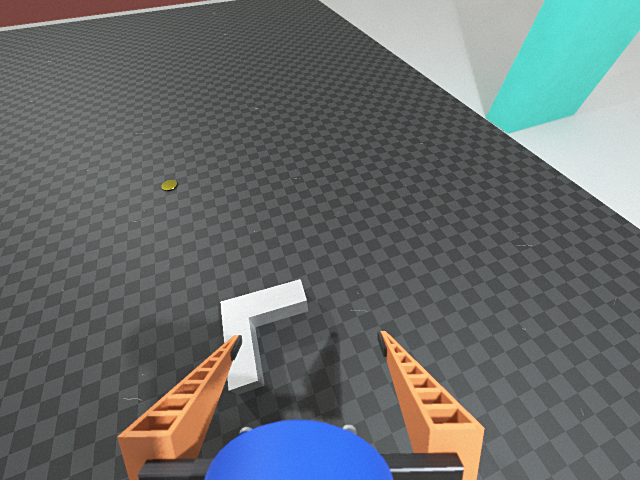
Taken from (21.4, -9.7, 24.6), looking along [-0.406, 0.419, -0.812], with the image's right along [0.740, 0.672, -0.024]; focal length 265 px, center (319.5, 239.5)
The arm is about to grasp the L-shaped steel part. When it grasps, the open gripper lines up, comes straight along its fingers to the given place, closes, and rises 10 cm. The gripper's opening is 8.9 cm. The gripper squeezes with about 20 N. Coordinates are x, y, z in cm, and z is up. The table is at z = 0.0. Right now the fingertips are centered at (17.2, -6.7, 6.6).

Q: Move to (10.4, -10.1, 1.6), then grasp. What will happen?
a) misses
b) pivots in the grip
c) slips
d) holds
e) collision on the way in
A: d

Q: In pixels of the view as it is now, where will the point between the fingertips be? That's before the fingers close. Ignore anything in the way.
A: (229, 329)
